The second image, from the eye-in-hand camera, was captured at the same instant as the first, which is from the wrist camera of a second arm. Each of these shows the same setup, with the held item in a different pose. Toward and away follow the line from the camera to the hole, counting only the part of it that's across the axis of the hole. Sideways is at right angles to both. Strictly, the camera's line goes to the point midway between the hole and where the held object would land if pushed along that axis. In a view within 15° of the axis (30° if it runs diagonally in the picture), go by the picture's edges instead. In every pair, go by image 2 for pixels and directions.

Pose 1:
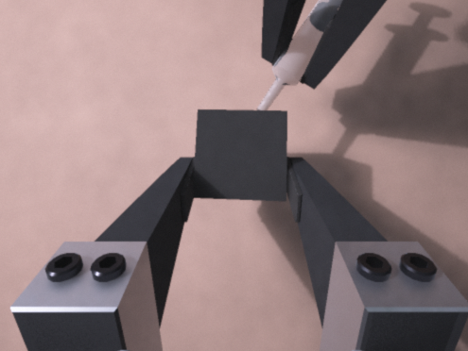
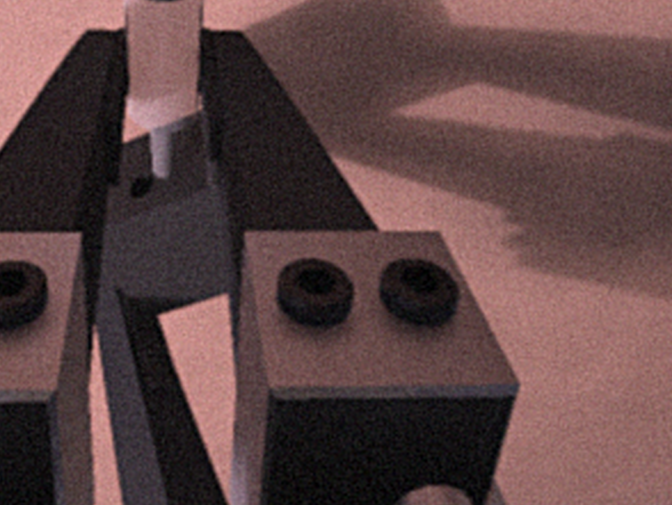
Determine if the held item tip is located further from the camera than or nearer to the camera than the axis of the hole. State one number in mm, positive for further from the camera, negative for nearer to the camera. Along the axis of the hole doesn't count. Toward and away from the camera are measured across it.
-3
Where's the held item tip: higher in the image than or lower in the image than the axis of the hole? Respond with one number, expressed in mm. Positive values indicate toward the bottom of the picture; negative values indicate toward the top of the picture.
-5

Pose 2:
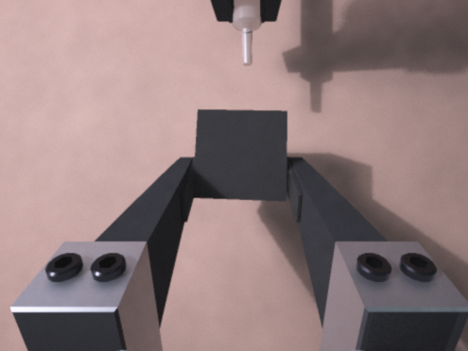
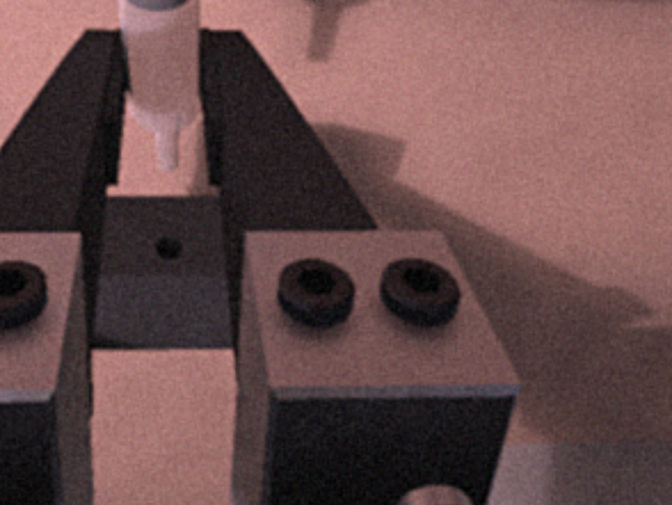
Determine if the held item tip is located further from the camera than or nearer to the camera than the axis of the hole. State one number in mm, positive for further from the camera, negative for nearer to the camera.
4
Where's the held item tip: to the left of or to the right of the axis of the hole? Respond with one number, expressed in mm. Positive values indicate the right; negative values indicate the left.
0

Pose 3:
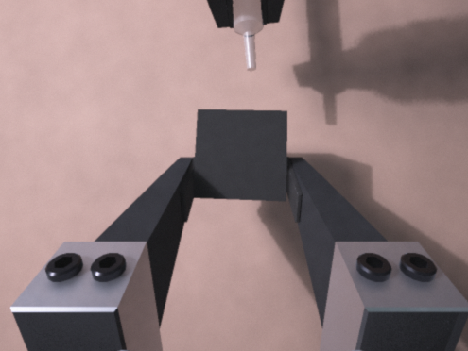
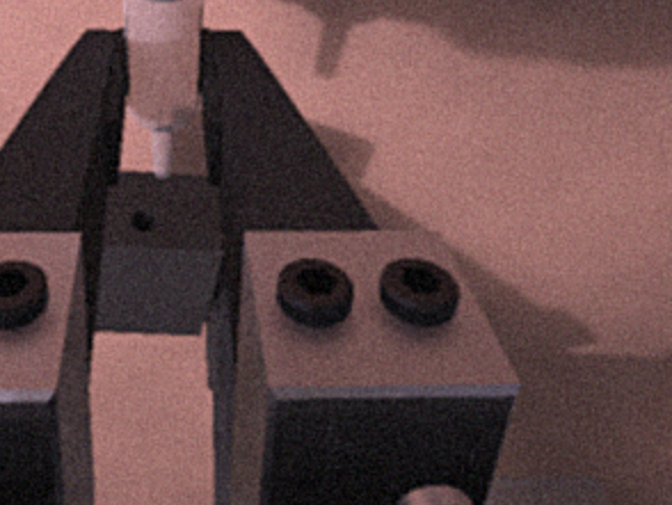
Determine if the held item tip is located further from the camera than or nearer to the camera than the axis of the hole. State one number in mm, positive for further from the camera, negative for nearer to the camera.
-2
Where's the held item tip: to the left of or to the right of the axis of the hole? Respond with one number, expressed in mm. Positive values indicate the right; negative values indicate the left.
2

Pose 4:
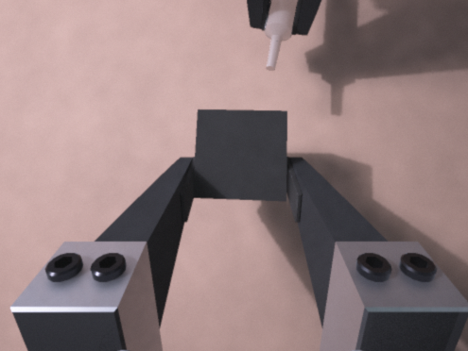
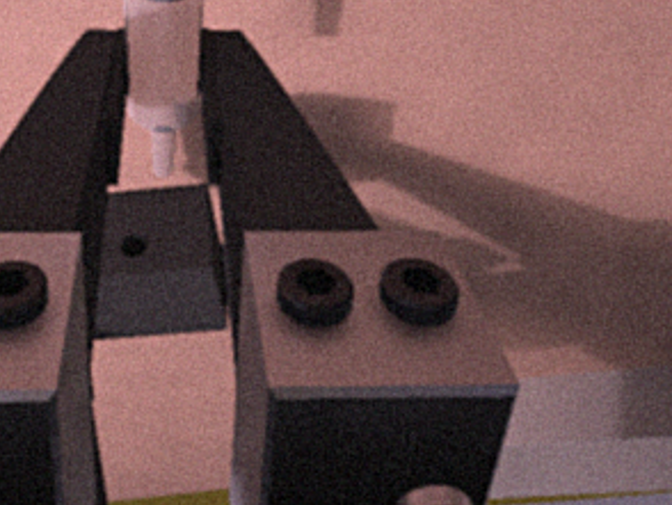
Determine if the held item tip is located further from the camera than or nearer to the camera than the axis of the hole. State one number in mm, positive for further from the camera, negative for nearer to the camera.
1
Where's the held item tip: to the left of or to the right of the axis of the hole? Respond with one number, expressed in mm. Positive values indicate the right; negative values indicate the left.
11
